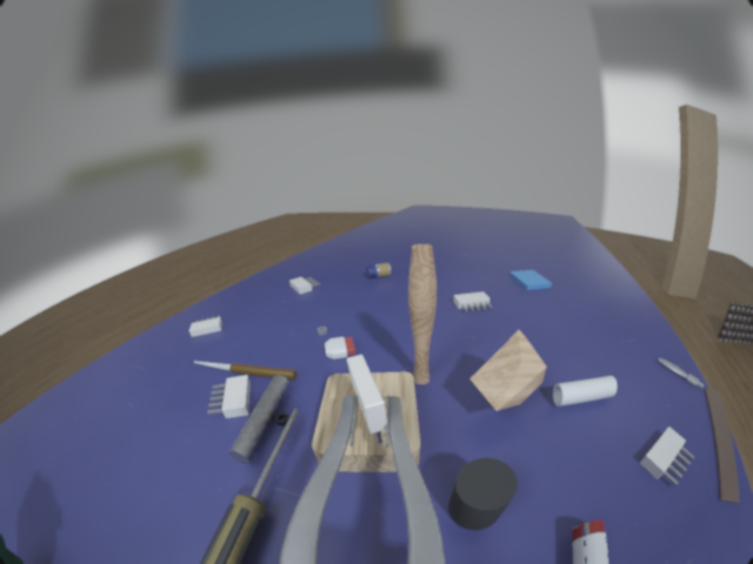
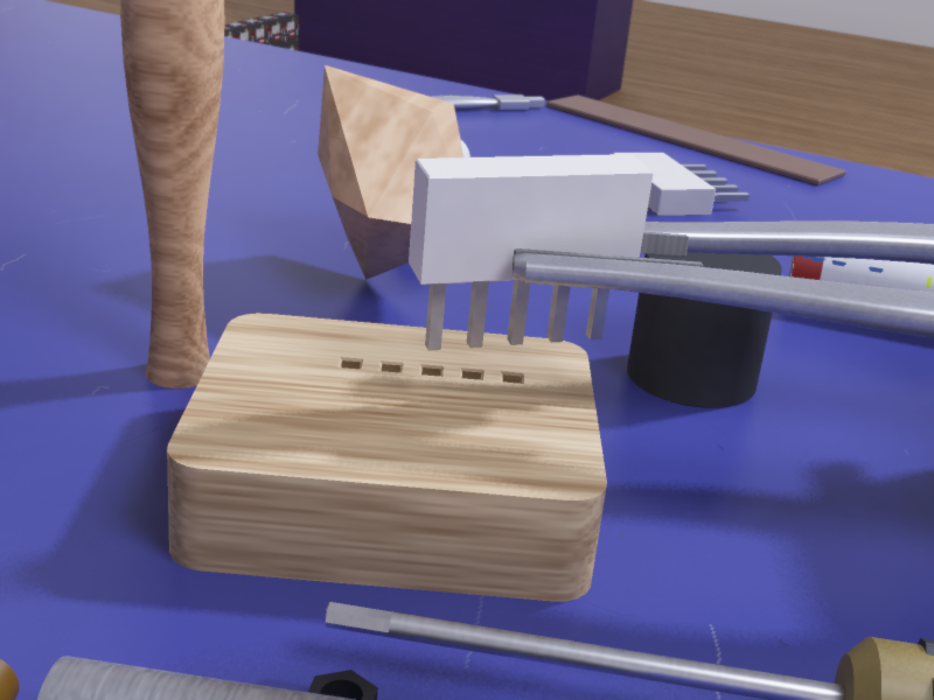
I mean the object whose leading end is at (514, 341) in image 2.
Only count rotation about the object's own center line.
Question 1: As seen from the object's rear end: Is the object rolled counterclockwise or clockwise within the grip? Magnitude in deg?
Counterclockwise, 18 degrees
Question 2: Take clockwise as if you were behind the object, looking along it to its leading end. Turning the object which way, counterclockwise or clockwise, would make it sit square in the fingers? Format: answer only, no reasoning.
Clockwise
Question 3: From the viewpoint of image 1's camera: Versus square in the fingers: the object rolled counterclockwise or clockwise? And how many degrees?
Counterclockwise, 18 degrees
